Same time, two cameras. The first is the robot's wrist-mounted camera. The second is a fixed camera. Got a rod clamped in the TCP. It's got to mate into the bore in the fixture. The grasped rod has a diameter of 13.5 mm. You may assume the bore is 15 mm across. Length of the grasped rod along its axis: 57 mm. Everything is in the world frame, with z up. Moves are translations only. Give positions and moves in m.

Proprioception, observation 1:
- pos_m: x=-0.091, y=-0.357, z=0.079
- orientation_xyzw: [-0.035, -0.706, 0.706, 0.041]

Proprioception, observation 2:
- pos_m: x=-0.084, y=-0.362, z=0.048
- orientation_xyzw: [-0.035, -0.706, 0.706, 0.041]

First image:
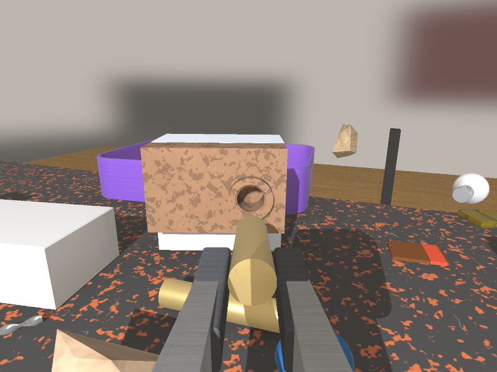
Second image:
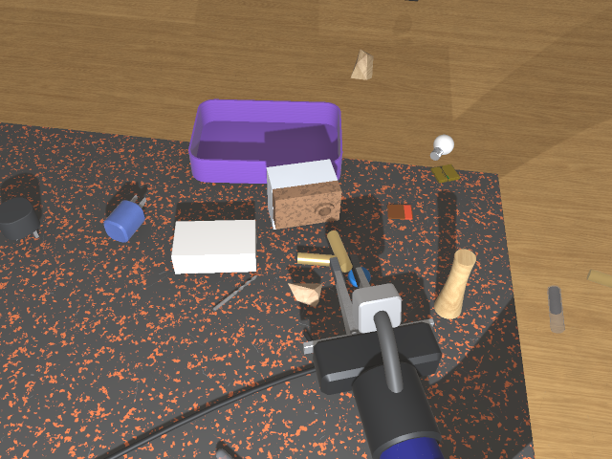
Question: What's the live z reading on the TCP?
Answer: 0.048
